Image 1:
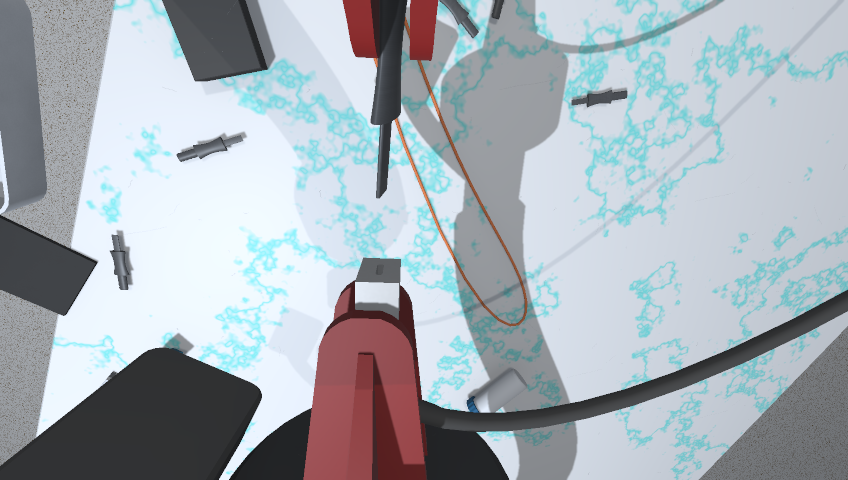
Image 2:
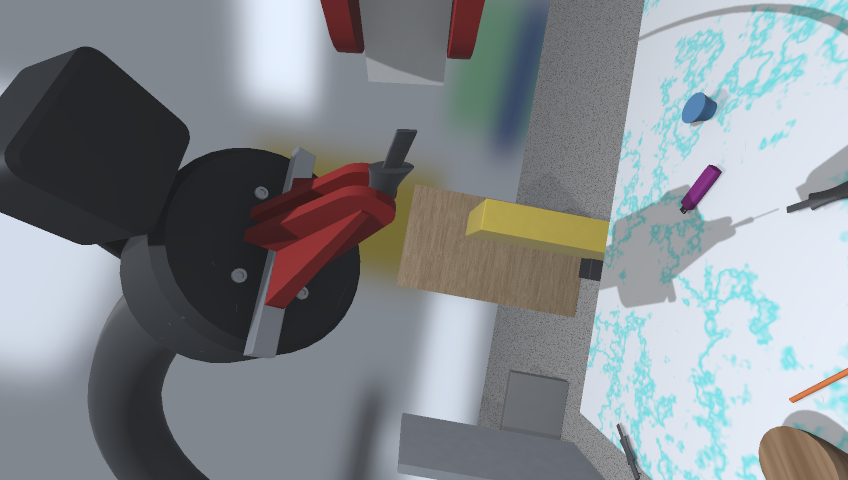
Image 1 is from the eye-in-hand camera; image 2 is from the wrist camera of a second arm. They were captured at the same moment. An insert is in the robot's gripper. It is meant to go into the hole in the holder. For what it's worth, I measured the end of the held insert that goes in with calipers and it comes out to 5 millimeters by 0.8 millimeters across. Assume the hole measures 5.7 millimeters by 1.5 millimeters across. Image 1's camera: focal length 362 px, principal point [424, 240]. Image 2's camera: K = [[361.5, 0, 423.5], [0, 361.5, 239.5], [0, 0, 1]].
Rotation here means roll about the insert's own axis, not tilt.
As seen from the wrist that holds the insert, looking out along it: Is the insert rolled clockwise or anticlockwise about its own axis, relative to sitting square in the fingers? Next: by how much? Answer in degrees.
15.2° clockwise
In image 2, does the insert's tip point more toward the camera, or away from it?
toward
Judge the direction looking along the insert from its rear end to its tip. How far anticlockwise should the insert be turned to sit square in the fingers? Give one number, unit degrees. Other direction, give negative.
15.2
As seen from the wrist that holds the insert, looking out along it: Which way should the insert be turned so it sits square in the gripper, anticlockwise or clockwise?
anticlockwise
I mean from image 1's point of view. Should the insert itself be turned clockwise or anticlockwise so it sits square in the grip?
anticlockwise
